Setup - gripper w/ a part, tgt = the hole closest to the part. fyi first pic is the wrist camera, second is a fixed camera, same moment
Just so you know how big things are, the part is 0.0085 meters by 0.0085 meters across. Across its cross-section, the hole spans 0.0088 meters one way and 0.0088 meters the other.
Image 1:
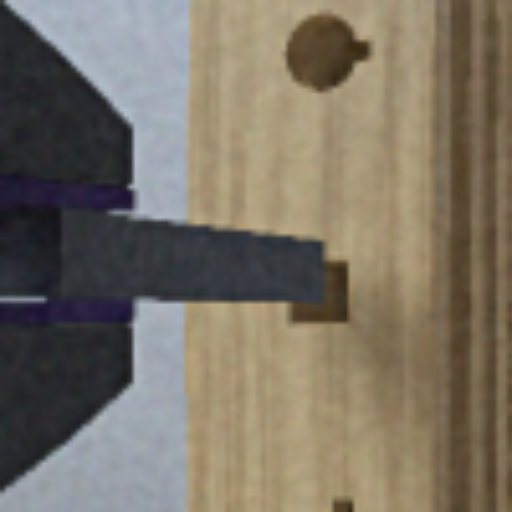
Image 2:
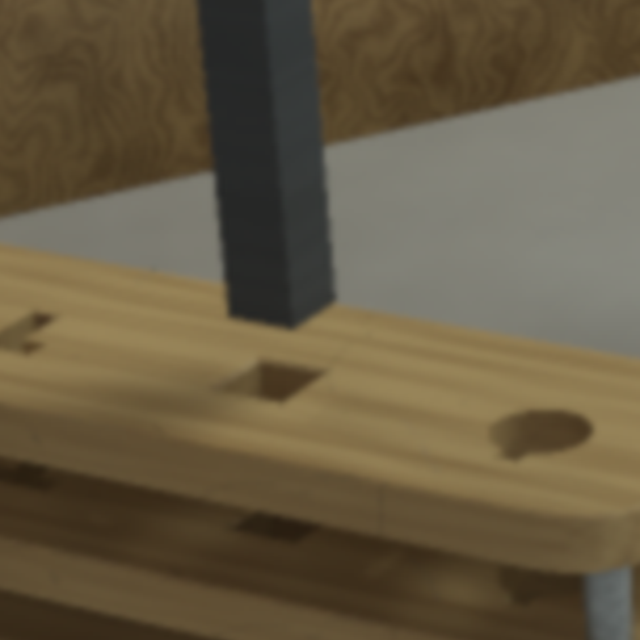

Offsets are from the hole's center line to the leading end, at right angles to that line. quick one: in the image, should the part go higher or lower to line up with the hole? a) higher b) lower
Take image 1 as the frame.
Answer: b
